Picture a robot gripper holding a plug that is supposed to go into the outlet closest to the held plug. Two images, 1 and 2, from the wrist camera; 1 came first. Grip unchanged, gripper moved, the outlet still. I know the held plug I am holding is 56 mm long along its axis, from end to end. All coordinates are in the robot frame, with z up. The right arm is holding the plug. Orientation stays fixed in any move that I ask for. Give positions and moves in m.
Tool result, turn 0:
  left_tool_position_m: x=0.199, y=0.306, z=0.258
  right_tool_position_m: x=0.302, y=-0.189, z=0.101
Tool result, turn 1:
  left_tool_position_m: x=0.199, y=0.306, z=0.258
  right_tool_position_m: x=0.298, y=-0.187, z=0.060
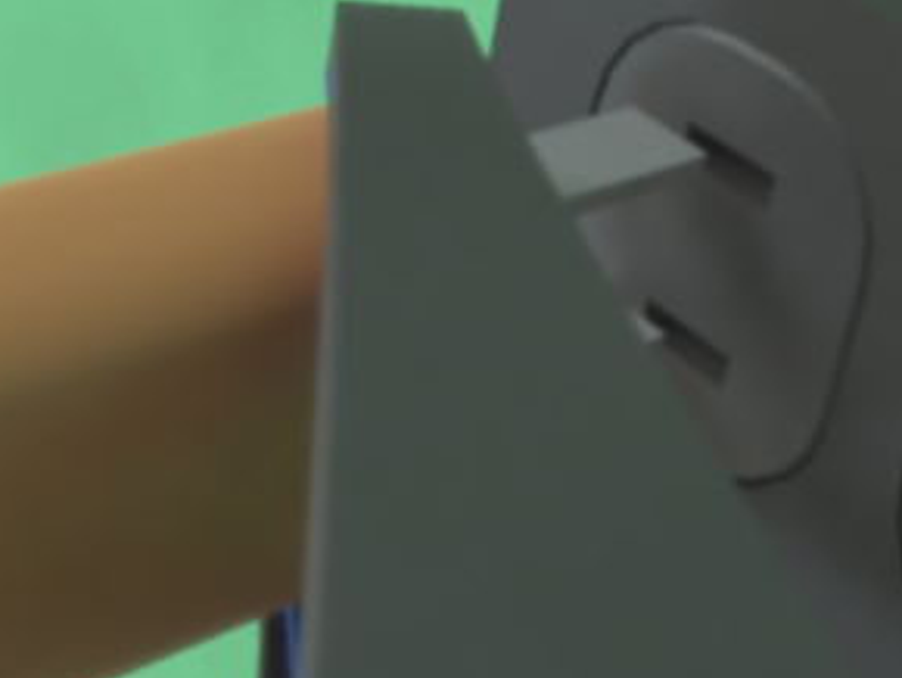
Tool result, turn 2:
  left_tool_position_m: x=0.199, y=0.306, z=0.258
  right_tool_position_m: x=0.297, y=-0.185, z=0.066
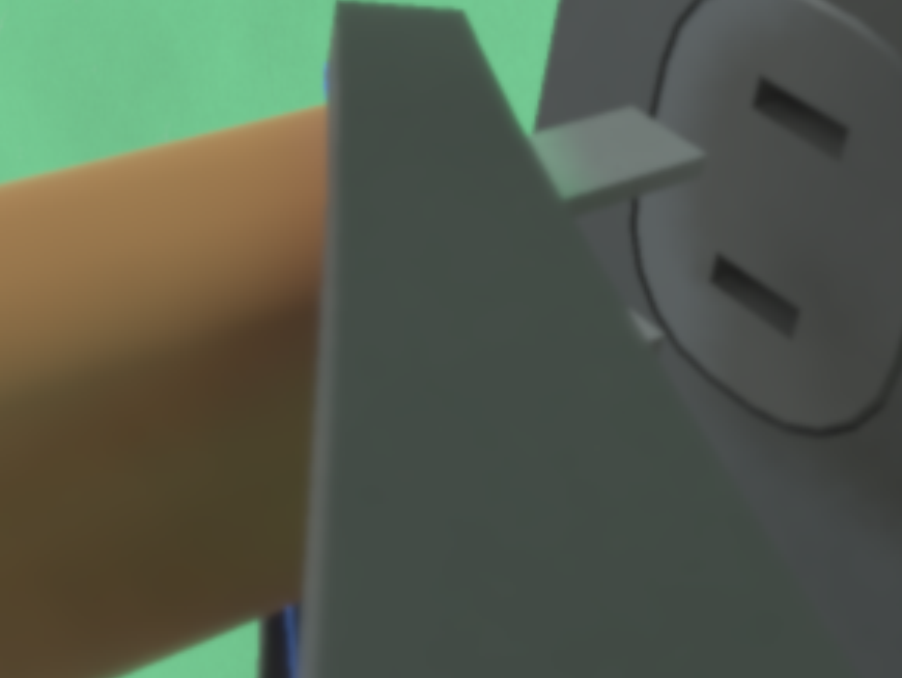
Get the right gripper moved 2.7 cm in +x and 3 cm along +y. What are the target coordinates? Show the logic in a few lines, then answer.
Now at x=0.297, y=-0.185, z=0.066
Move by x=0.027, y=0.030, z=0.000
x: 0.297 + 0.027 = 0.324
y: -0.185 + 0.030 = -0.155
z: 0.066 + 0.000 = 0.066
So: x=0.324, y=-0.155, z=0.066
